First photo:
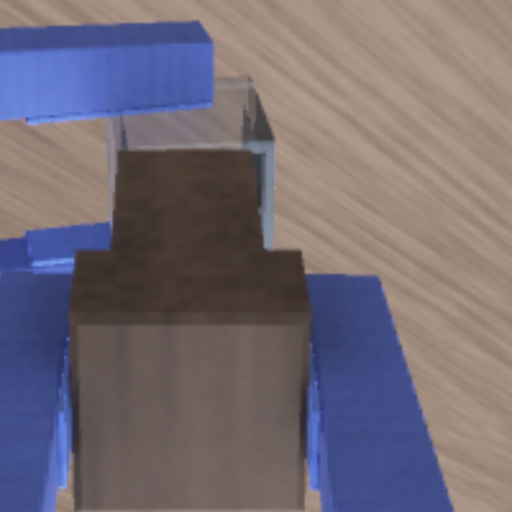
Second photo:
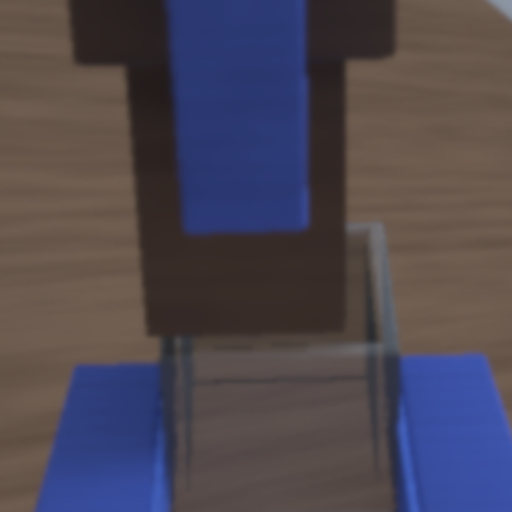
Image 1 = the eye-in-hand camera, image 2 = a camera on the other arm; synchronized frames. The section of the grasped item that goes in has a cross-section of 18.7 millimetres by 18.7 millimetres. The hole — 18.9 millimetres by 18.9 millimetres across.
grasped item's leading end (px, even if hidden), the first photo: x=184, y=206
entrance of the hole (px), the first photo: x=196, y=216
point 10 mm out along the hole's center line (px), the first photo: x=204, y=252
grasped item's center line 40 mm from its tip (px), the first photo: x=188, y=375
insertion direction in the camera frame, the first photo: [-0.10, -0.33, 0.94]
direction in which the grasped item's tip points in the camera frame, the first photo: [0.00, -0.33, 0.94]
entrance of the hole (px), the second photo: x=277, y=284
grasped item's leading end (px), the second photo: x=245, y=276
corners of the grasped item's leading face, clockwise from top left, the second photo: x=163, y=224, x=328, y=220, x=336, y=333, x=155, y=337
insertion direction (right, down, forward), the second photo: [0.03, 0.90, 0.44]
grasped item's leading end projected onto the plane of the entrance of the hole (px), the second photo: x=246, y=297
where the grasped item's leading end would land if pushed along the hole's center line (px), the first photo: x=182, y=198
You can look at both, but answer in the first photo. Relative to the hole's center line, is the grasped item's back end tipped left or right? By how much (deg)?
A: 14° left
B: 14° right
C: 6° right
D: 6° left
D
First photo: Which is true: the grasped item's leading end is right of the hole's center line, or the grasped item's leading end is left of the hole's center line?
left
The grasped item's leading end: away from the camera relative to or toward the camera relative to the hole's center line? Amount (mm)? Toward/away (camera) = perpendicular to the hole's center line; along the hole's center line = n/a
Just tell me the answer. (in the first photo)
toward, 3 mm
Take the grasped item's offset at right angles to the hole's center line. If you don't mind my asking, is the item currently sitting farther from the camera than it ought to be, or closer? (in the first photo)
closer
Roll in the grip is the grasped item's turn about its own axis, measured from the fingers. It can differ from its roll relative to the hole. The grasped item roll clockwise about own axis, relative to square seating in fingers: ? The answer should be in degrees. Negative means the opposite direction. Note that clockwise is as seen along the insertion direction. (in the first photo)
0
